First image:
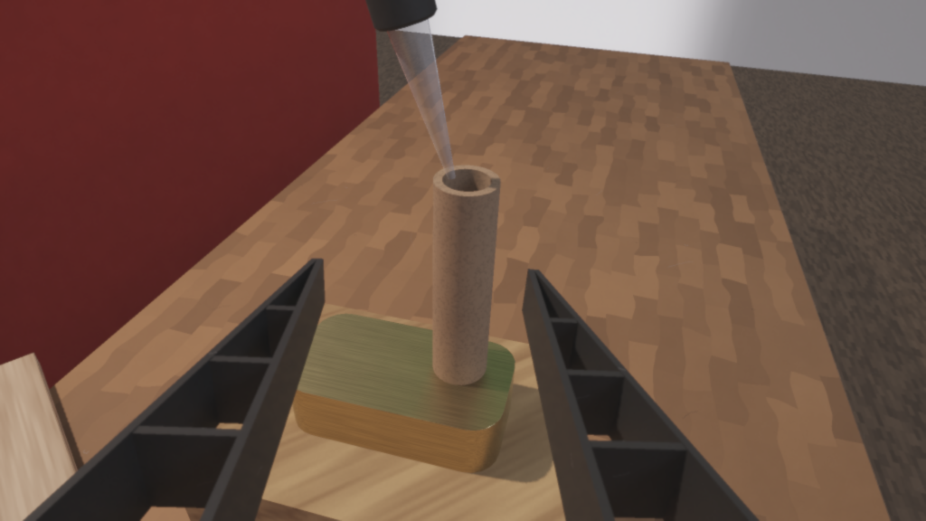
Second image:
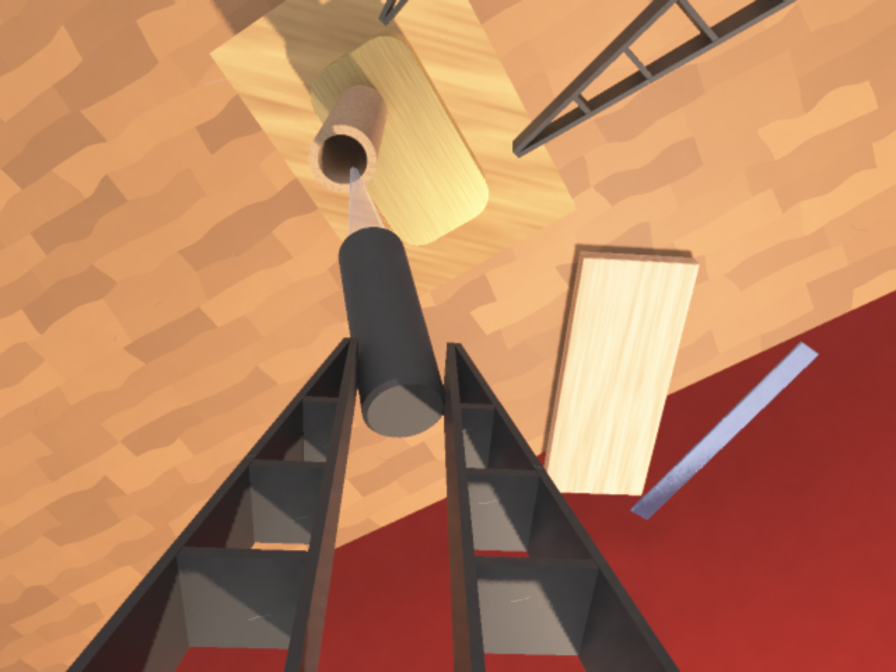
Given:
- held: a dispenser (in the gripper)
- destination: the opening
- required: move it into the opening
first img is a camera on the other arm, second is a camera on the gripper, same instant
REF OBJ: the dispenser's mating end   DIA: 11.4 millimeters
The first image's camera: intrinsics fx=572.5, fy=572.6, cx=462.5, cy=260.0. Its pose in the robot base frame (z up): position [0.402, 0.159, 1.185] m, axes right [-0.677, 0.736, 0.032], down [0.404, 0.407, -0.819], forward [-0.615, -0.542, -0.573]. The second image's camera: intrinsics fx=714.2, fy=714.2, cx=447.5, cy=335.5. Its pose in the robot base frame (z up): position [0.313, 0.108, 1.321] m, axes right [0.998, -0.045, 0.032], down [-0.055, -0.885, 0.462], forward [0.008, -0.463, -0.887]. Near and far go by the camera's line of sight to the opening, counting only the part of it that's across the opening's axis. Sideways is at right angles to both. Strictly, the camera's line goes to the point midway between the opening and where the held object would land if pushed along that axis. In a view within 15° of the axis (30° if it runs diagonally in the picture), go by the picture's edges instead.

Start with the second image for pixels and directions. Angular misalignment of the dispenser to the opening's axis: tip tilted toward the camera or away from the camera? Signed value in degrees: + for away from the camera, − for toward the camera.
-8
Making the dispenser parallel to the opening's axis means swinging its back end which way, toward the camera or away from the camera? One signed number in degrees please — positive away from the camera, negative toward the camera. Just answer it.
-8
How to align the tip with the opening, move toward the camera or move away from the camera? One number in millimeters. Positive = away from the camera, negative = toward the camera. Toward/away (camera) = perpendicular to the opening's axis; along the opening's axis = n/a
-1.8
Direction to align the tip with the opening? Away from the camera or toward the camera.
toward
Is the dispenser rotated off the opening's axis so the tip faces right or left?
left
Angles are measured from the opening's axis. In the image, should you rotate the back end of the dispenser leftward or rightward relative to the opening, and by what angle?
Leftward, 14°
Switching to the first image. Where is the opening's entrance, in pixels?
(466, 179)
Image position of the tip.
(451, 177)
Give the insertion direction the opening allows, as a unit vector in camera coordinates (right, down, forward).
[-0.03, 0.82, 0.57]
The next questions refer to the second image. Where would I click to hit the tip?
(353, 170)
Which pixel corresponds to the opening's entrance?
(342, 159)
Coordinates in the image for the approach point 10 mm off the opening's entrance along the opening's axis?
(339, 168)
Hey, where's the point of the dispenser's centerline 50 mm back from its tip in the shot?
(374, 265)
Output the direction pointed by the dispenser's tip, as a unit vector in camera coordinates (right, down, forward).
[-0.20, -0.64, 0.74]
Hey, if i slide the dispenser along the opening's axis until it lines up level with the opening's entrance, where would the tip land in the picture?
(353, 170)
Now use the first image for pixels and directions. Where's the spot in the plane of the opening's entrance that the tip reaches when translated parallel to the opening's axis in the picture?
(451, 179)
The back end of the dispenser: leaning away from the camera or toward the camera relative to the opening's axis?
away
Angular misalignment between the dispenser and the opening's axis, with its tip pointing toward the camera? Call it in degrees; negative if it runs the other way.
2
